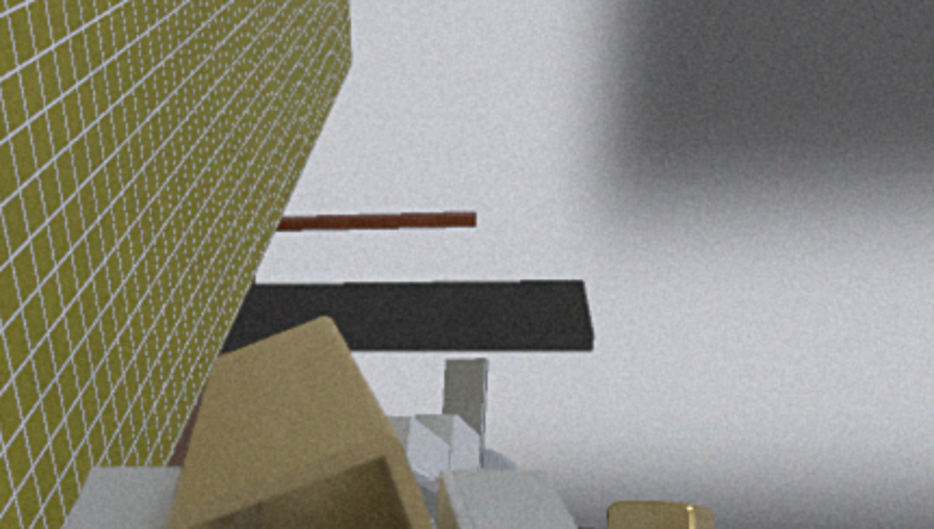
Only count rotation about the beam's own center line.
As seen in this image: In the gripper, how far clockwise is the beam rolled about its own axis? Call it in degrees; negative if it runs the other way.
-21
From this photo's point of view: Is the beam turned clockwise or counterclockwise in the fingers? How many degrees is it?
Counterclockwise, 21°
